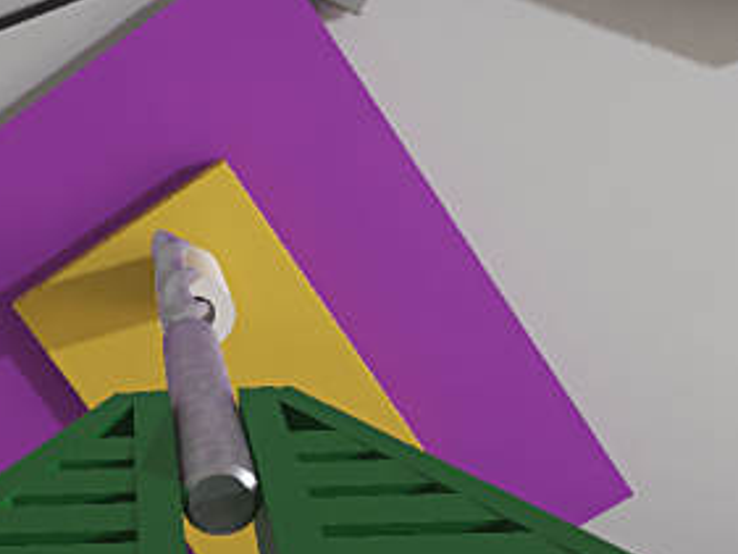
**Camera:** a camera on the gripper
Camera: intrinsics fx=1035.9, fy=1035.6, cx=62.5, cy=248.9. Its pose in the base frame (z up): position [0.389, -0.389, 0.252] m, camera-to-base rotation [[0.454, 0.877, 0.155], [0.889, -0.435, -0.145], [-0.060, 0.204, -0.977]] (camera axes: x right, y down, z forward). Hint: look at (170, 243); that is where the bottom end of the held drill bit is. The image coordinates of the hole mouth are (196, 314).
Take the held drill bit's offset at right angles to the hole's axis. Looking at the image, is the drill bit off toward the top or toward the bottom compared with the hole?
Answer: It's off toward the top of the image.
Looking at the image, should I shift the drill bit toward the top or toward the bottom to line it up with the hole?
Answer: Shift it toward the bottom of the image.
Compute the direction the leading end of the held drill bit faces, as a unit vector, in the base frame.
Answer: [-0.04, 0.01, -1.00]
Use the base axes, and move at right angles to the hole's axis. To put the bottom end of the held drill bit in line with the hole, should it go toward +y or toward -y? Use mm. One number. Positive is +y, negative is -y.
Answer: -2.1
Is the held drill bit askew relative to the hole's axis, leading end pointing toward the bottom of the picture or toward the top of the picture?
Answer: up
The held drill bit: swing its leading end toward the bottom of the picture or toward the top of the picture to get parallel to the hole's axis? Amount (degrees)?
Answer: down, 2°
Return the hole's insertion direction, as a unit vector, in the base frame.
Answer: [0.00, 0.00, -1.00]
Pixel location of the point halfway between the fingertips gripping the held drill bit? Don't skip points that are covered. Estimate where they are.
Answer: (203, 415)
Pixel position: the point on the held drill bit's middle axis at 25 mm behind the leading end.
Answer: (179, 289)
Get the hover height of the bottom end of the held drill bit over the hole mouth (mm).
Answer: 13.7 mm
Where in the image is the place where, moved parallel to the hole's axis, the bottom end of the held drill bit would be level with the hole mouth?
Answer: (167, 227)
